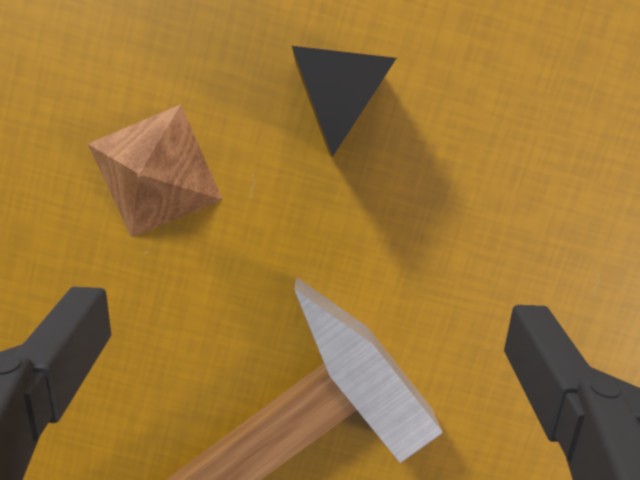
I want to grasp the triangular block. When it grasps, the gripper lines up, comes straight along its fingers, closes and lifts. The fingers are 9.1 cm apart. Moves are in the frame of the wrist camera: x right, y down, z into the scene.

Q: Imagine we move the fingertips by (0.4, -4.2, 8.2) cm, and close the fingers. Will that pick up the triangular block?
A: No

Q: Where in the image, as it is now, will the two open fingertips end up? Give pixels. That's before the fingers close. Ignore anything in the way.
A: (203, 170) and (446, 181)
